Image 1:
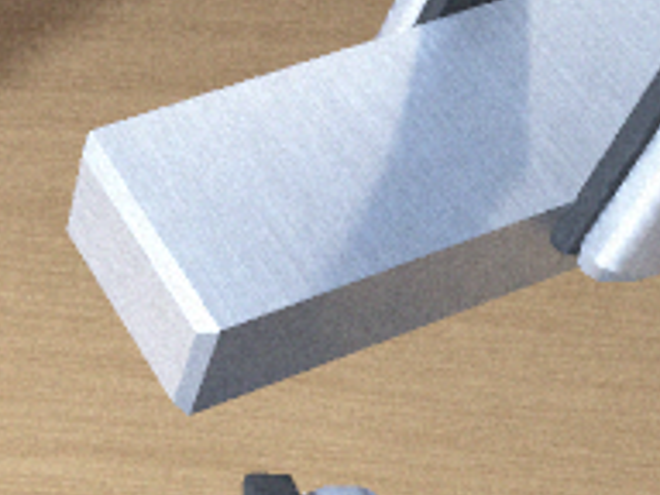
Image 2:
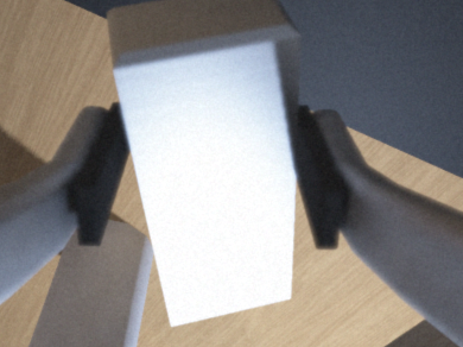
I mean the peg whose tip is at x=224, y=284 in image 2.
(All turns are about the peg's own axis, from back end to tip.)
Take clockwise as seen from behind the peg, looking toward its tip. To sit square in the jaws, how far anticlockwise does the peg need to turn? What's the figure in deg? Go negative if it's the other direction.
-12.3
